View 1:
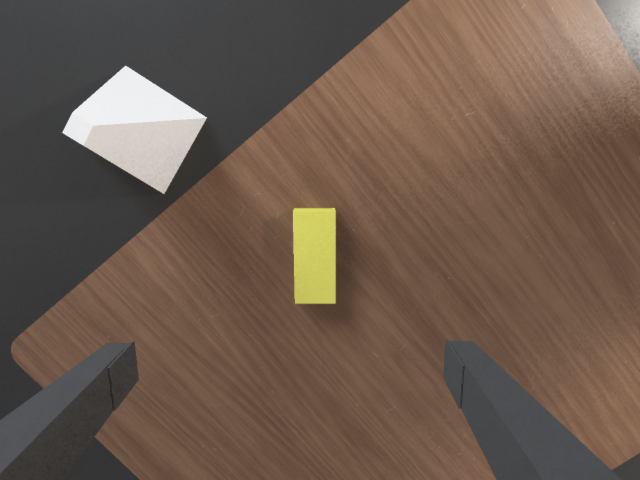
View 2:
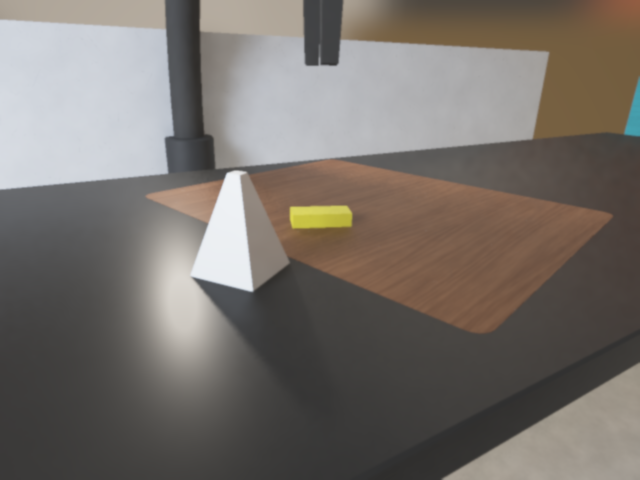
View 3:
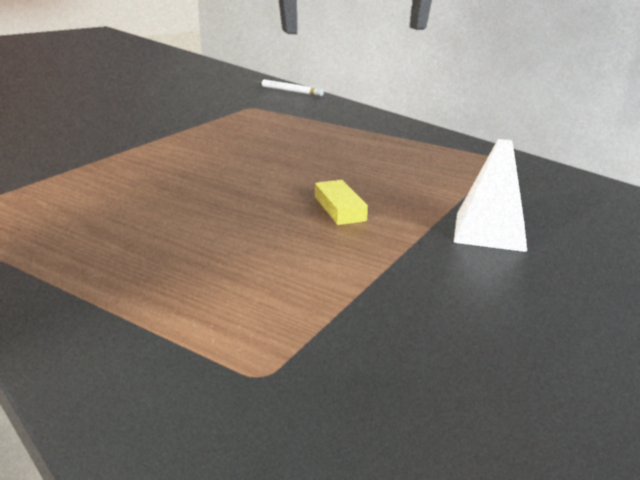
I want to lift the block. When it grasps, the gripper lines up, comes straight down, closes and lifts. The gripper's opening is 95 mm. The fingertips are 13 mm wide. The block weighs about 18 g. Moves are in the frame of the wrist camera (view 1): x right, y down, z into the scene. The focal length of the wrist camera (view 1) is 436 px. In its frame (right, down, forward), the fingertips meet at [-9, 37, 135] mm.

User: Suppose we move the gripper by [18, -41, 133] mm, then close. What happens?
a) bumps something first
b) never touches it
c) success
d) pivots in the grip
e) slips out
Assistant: c
